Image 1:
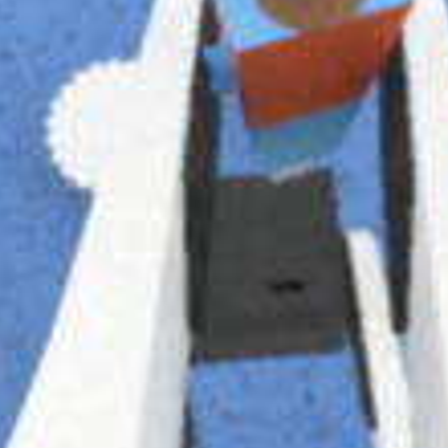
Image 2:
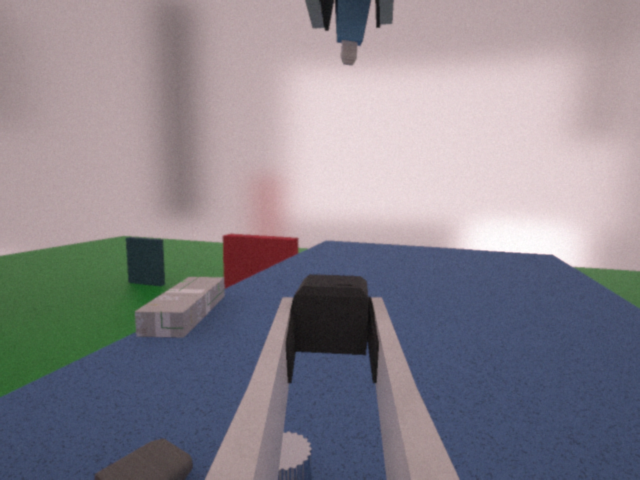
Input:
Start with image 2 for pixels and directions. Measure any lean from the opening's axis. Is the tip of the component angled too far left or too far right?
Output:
Too far left

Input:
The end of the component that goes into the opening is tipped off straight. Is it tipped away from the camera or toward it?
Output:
toward

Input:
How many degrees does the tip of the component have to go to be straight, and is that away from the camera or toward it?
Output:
6°, away from the camera

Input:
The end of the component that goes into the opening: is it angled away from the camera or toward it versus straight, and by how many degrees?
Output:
Toward the camera, 6°

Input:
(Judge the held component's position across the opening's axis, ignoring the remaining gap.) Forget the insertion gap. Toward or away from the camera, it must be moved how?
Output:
Away from the camera

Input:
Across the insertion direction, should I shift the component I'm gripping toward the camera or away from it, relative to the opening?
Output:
I should shift it away from the camera.
